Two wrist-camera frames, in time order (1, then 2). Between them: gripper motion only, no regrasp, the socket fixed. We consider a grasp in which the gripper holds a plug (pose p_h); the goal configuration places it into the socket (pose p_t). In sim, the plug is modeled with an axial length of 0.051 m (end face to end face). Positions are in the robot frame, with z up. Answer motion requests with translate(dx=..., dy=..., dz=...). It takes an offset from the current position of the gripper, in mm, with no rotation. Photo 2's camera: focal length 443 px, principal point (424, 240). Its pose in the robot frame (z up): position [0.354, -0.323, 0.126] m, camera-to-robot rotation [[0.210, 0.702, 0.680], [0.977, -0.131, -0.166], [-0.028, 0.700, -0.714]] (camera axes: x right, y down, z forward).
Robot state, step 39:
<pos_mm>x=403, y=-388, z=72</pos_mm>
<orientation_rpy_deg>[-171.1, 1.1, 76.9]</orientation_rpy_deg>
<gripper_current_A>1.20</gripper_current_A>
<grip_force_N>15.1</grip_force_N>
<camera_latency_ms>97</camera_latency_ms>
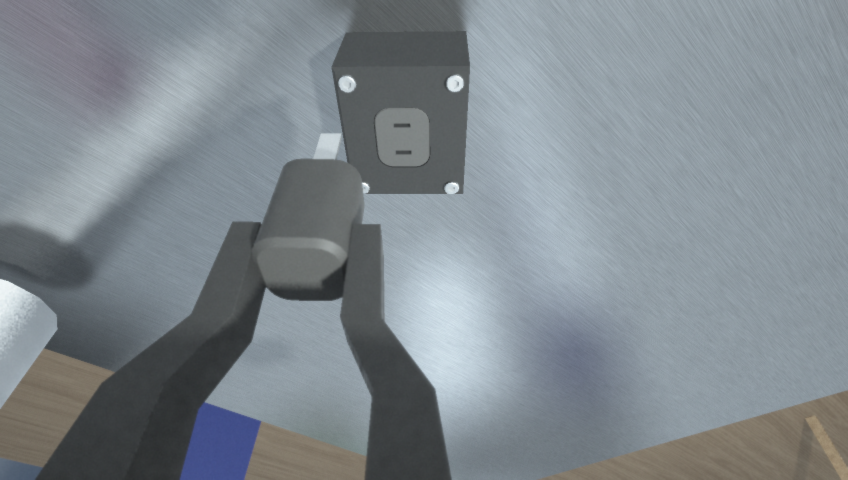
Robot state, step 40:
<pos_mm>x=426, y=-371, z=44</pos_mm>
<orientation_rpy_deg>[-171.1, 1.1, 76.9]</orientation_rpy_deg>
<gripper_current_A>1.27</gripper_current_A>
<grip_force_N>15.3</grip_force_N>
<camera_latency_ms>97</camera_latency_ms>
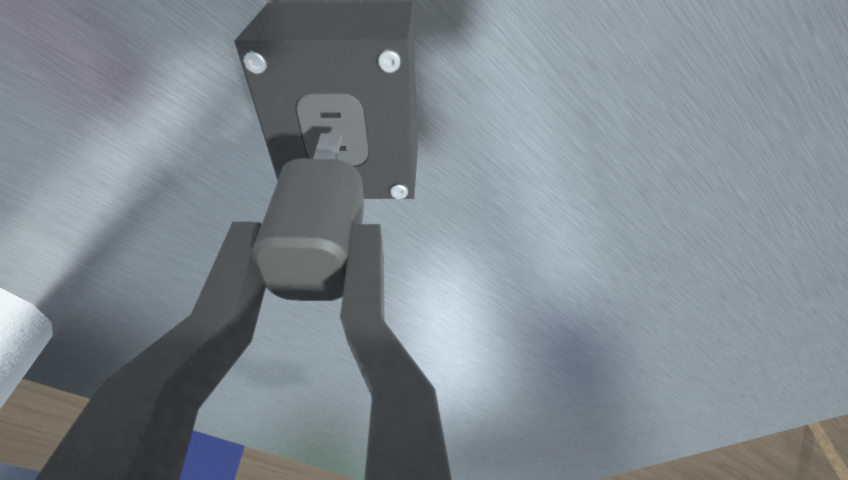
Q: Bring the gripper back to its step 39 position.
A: translate(dx=-23, dy=-17, dz=28)
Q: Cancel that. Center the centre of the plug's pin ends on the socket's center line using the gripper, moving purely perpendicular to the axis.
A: translate(dx=-1, dy=-2, dz=0)
